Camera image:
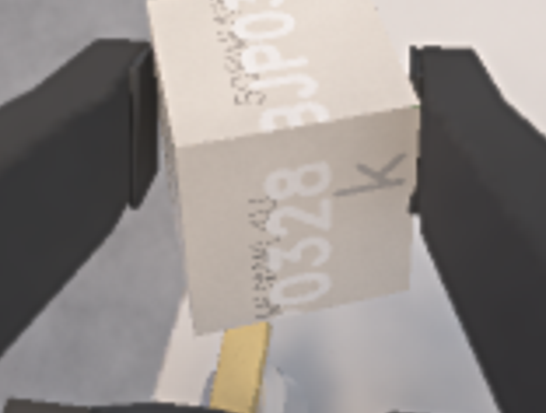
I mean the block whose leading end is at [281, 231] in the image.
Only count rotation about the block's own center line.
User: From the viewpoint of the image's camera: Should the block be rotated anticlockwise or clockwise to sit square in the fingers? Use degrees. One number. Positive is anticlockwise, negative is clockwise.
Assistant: -16

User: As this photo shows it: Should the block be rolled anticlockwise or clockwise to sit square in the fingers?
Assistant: Clockwise

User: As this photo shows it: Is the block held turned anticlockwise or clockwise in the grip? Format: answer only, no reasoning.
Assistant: Anticlockwise

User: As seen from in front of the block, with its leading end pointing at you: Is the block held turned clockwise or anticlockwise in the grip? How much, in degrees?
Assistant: Clockwise, 16°
